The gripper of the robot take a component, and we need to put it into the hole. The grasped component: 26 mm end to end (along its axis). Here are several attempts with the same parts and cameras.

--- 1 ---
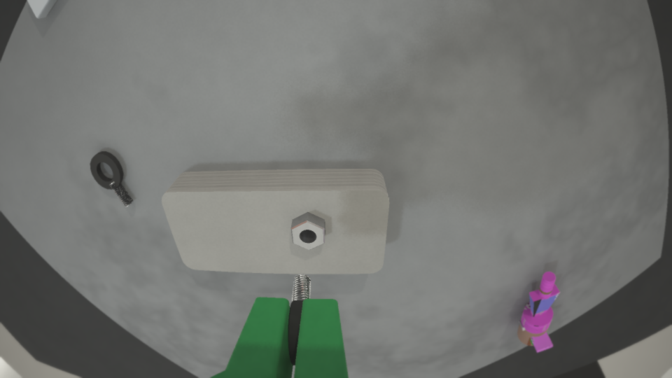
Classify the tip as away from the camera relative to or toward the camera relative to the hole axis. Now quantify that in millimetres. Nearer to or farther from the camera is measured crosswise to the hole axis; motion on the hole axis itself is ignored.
Away, 1.1 mm

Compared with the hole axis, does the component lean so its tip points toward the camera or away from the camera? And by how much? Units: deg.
Toward, 4 degrees

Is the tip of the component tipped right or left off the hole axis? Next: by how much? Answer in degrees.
Left, 2 degrees

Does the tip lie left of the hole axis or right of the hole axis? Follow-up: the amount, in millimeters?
Left, 0.2 mm

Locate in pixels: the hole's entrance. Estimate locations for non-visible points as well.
[307, 236]

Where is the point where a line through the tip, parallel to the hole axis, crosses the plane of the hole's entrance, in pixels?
[307, 239]

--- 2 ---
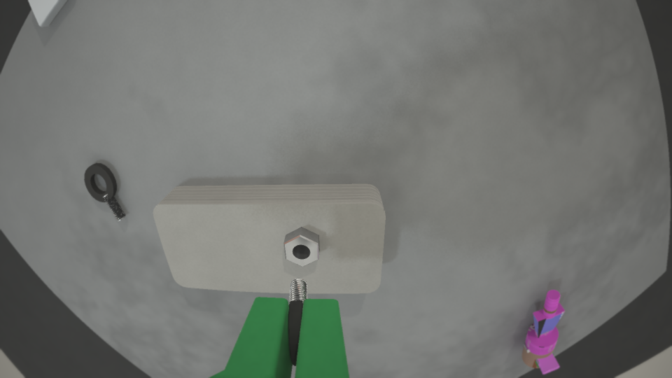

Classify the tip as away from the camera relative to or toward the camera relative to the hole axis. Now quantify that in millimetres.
Away, 2.7 mm

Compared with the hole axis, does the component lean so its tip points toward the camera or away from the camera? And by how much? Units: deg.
Toward, 3 degrees

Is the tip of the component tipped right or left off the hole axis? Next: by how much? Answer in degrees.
Left, 5 degrees

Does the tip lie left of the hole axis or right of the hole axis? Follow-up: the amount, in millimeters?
Right, 0.7 mm

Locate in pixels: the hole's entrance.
[301, 252]

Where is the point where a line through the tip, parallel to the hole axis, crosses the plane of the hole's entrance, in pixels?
[302, 259]

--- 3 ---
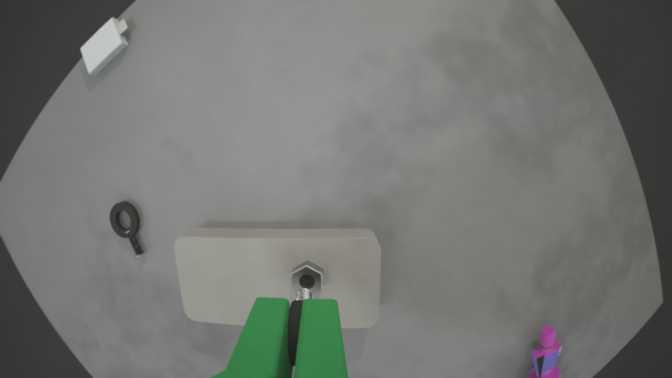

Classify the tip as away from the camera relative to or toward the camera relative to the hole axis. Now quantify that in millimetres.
Toward, 4.1 mm

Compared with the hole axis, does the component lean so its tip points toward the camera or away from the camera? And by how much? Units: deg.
Toward, 8 degrees

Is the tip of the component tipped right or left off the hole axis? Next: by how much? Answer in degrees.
Left, 2 degrees

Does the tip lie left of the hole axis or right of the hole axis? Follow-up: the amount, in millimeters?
Right, 0.1 mm

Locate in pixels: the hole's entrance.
[307, 281]

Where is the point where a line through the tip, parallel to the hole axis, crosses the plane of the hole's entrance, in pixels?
[309, 271]

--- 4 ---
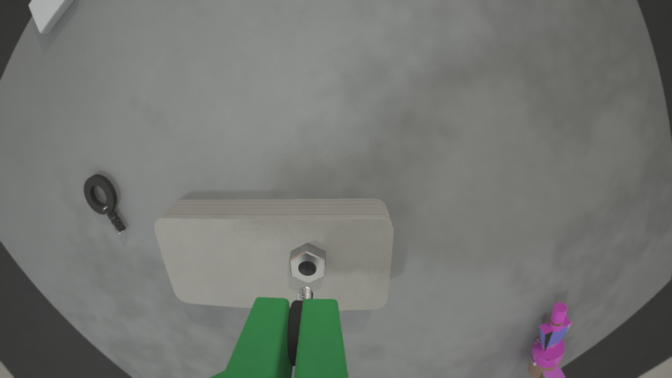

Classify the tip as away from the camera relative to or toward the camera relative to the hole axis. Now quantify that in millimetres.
Away, 3.8 mm

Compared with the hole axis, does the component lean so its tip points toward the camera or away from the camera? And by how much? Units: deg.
Away, 6 degrees

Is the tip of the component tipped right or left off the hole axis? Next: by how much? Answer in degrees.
Right, 2 degrees

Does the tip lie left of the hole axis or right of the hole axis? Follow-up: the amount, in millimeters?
Right, 0.6 mm

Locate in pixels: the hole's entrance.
[307, 268]

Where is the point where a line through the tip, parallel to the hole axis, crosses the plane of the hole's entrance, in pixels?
[307, 278]

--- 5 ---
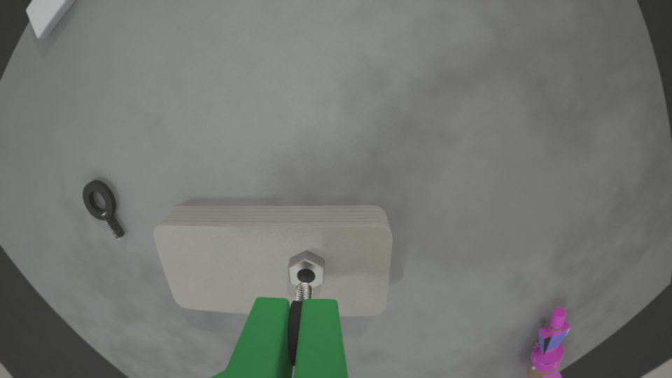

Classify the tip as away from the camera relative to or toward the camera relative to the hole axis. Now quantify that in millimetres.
0.0 mm

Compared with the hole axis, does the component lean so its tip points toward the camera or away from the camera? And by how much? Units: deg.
0 degrees

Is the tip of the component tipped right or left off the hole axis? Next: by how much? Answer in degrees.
0 degrees

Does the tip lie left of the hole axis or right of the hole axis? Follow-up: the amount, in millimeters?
0.0 mm

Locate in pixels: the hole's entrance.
[306, 276]

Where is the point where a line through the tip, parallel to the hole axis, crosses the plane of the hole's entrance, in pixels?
[306, 276]

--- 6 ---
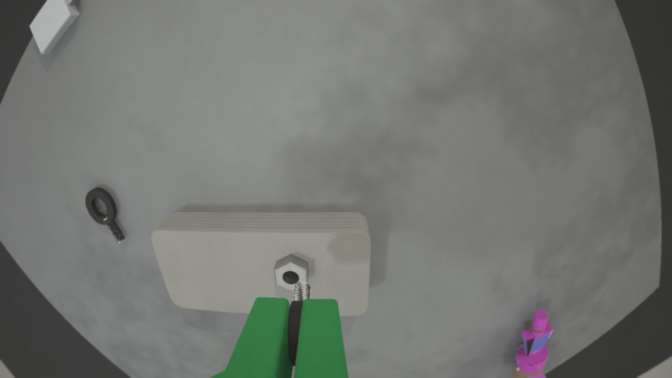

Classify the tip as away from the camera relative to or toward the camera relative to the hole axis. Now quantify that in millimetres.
Toward, 6.7 mm

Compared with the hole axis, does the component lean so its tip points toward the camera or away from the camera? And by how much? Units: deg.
Toward, 1 degree

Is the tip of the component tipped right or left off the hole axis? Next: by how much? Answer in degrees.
Left, 2 degrees

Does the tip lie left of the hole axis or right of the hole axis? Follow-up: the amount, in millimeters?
Right, 4.2 mm

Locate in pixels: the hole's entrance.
[290, 277]

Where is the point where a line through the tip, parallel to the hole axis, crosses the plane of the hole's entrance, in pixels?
[306, 264]

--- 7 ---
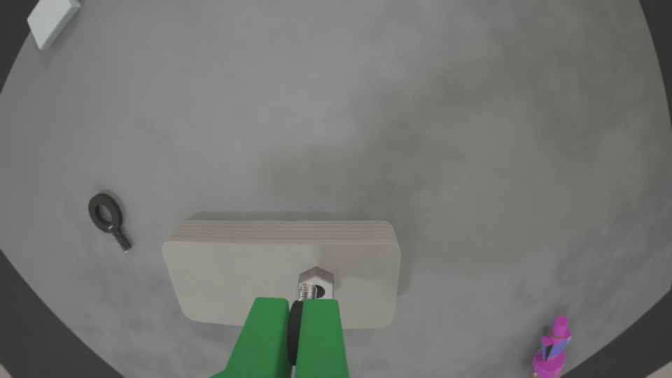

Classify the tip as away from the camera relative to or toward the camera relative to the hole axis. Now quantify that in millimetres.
Toward, 4.8 mm

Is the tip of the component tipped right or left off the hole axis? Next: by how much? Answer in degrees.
Right, 3 degrees

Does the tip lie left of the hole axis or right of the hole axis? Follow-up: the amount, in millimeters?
Left, 2.3 mm

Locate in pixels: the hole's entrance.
[316, 291]

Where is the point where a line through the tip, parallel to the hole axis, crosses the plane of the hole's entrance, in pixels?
[309, 279]

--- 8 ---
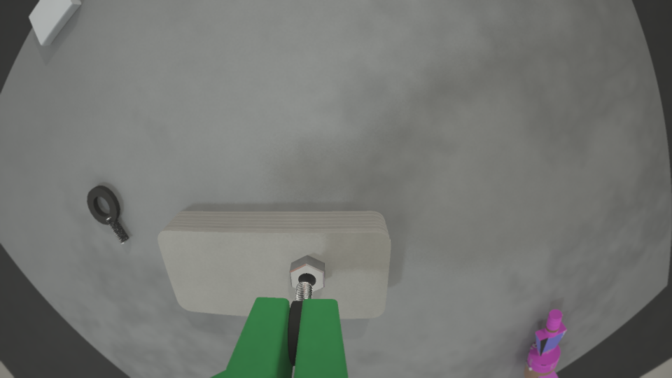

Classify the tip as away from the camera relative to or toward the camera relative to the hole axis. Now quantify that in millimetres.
Toward, 3.3 mm

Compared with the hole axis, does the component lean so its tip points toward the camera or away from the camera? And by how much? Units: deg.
Toward, 1 degree

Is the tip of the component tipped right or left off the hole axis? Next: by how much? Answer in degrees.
0 degrees

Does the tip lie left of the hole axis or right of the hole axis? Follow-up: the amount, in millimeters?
Left, 0.5 mm

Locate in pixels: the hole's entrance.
[307, 280]

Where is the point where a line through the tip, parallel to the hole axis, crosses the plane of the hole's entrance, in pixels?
[306, 272]
